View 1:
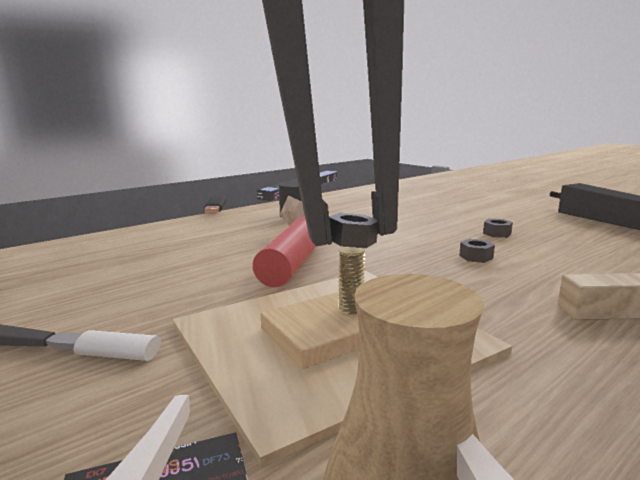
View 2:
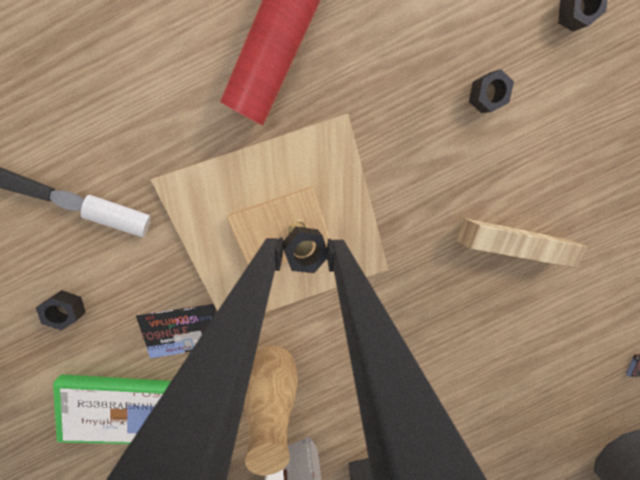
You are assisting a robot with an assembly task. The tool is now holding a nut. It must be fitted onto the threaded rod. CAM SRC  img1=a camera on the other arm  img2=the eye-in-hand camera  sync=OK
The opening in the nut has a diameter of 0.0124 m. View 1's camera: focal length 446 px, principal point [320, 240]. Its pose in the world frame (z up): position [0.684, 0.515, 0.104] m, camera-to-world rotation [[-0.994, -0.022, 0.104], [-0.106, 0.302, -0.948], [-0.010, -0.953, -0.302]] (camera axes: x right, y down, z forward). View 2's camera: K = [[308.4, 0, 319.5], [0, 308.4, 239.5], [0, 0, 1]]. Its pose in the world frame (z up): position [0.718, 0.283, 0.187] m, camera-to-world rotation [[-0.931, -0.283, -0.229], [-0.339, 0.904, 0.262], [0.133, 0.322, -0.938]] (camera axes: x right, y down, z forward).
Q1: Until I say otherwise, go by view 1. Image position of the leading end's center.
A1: [351, 241]
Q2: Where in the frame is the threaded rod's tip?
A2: [351, 249]
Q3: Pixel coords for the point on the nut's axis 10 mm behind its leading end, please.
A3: [354, 219]
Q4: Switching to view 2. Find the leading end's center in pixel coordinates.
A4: [303, 246]
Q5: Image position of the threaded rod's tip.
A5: [301, 246]
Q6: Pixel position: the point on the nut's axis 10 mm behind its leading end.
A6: [307, 253]
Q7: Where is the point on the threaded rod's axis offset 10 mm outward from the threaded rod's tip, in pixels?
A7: [303, 253]
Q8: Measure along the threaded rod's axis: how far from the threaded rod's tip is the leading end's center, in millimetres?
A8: 3.4 mm
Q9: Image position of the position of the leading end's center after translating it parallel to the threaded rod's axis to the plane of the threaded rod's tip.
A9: [302, 243]
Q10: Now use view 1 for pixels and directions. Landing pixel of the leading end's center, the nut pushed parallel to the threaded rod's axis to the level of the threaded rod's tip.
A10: [351, 248]
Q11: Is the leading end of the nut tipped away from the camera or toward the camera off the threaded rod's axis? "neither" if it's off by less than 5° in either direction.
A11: neither
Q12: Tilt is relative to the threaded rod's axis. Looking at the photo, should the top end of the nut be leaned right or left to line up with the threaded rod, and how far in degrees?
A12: Left, 6°
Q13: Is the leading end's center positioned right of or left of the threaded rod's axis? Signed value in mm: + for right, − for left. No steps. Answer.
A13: -0.1
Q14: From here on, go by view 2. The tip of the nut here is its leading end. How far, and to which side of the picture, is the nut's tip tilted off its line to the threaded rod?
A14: 6° to the left
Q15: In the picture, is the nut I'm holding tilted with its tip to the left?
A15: Yes
